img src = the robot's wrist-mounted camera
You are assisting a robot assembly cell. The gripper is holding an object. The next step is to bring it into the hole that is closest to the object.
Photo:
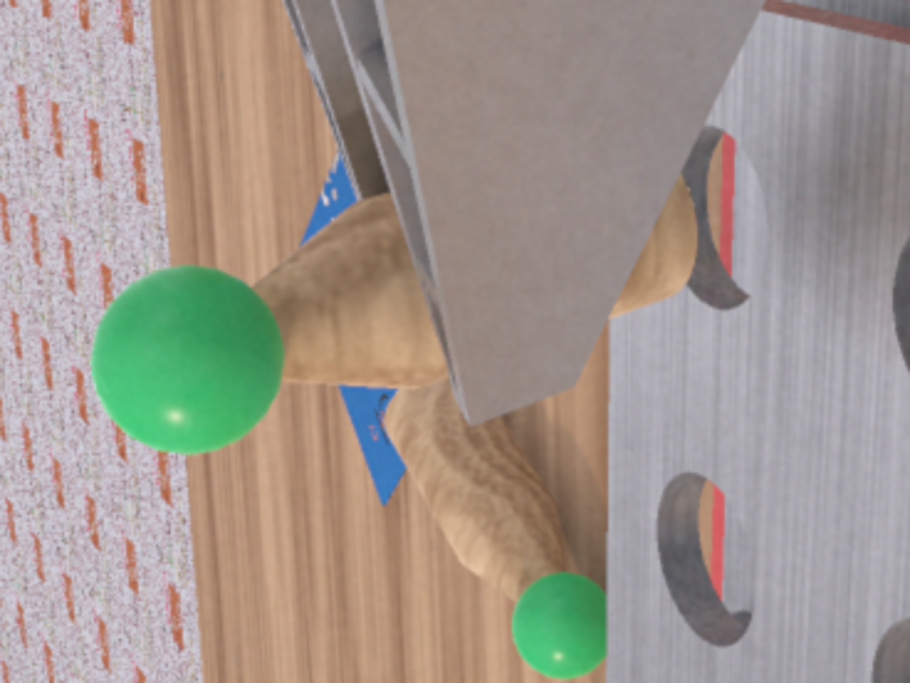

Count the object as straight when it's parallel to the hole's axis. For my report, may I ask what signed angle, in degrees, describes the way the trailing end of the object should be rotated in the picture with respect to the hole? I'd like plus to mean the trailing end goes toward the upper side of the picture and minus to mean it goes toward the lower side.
+8°
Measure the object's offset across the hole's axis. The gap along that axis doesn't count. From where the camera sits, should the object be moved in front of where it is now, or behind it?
behind
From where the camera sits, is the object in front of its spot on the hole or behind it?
in front
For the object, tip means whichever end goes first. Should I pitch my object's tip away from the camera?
No.
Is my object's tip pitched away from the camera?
Yes.
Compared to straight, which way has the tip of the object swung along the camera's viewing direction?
Away from the camera
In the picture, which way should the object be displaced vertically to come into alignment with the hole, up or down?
Down
